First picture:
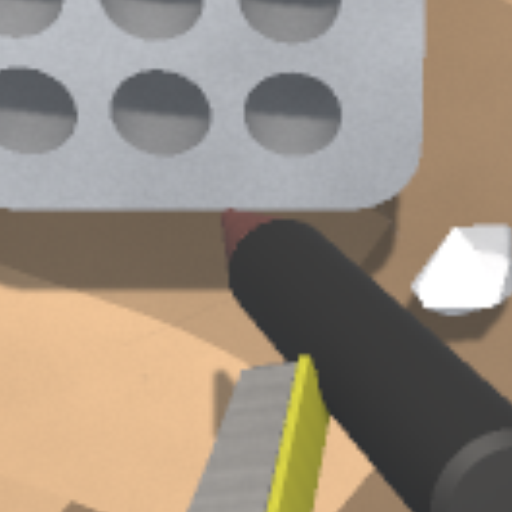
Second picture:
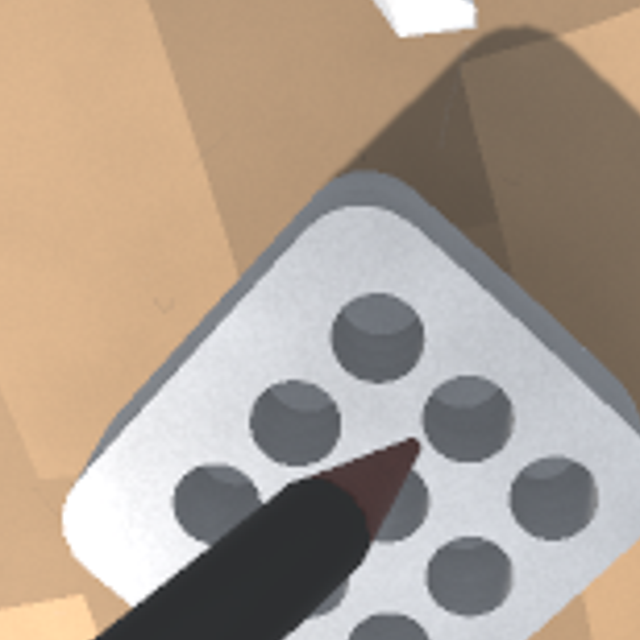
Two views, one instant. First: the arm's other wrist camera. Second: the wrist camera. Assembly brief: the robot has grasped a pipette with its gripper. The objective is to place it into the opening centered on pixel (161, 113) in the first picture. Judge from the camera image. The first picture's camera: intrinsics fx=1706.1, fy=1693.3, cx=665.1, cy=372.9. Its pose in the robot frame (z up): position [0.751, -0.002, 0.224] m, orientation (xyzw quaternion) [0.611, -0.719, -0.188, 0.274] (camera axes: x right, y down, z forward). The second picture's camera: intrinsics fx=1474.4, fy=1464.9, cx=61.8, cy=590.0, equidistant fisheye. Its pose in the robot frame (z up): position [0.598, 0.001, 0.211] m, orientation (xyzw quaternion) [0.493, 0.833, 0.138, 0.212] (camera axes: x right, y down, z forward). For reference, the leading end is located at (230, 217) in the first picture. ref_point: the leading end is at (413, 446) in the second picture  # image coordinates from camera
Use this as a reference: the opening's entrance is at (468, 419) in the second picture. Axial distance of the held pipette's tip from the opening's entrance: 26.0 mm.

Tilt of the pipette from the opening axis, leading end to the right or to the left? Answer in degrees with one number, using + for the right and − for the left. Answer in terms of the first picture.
-12.7

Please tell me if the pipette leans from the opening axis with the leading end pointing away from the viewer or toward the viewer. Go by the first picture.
Away

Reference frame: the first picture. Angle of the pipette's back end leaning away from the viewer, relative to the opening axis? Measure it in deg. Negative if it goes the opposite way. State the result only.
-19.9

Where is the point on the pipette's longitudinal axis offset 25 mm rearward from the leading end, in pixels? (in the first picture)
(285, 273)

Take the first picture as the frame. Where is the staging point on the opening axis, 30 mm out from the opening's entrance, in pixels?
(143, 241)

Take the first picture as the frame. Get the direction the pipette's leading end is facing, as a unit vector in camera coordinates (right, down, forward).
[-0.44, -0.31, 0.84]

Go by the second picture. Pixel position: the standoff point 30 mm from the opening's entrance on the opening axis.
(477, 507)

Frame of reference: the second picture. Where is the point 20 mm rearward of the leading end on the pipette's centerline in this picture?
(336, 514)

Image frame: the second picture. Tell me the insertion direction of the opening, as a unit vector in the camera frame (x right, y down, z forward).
[0.22, -0.44, 0.87]

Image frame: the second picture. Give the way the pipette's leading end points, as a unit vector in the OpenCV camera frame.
[0.58, -0.43, 0.69]

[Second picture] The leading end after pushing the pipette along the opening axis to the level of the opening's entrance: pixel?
(412, 377)

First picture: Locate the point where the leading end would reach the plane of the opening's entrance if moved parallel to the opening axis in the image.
(237, 109)

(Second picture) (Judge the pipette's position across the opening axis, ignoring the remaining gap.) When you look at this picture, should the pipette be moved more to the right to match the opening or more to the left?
right
